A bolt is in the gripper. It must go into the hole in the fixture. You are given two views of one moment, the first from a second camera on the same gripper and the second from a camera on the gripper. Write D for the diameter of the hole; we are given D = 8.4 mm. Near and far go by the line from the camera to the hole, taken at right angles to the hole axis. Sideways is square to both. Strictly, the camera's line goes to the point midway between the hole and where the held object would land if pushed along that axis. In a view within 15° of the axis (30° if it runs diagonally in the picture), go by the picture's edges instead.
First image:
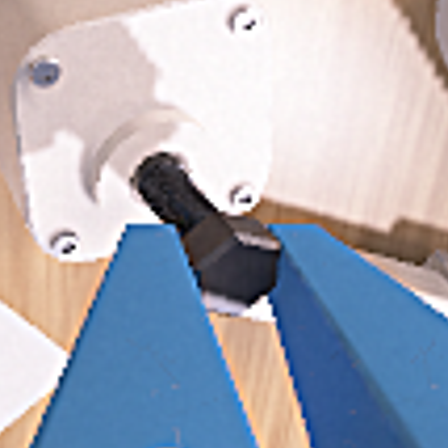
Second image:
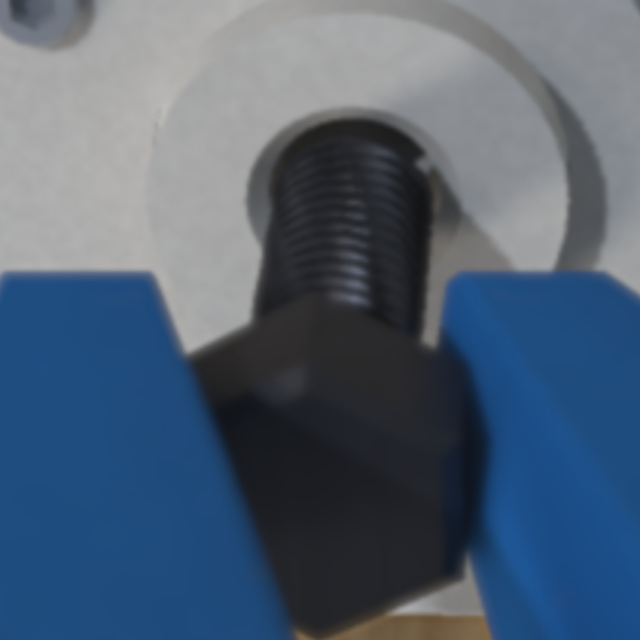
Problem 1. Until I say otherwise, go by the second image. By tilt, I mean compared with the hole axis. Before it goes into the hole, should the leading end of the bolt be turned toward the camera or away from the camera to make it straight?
away
